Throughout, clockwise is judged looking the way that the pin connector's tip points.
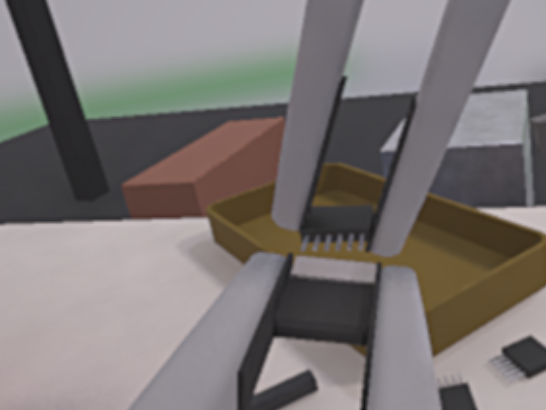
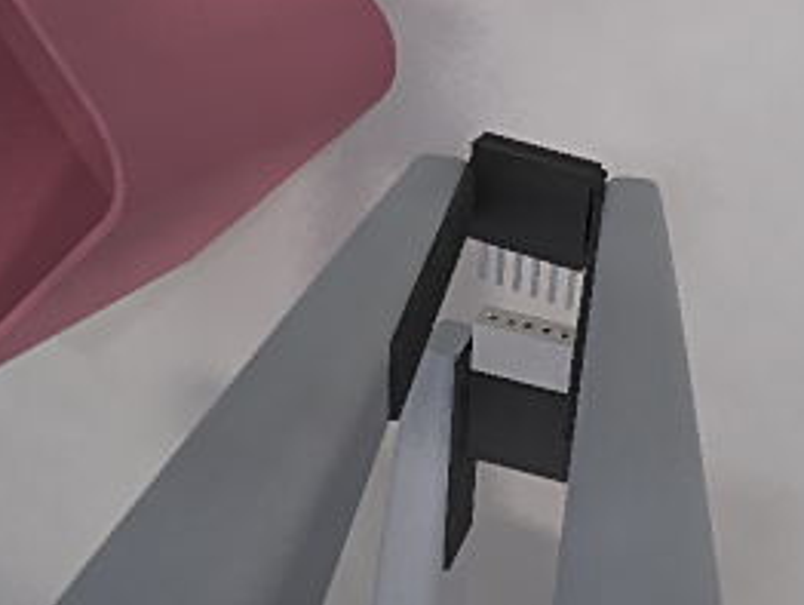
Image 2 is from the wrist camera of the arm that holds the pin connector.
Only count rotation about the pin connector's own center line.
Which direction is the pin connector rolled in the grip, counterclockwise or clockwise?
clockwise
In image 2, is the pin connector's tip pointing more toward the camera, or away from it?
away
